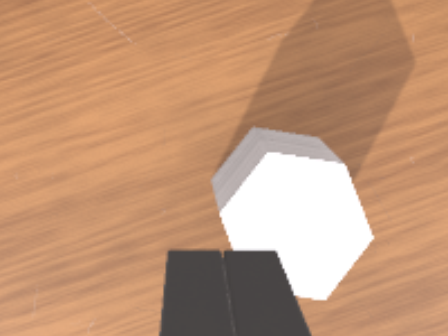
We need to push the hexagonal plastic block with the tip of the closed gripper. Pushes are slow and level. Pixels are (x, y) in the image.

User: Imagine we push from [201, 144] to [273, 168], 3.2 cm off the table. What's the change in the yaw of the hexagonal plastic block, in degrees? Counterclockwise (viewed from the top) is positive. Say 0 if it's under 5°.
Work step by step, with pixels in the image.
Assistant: In the image, it goes mostly right.
The center of mass is at [286, 206]. Projected to the push's height, it's at [292, 218].
The push's line passes above the center of mass.
Pushing right, above the center of mass, turns it clockwise.
Answer: -21
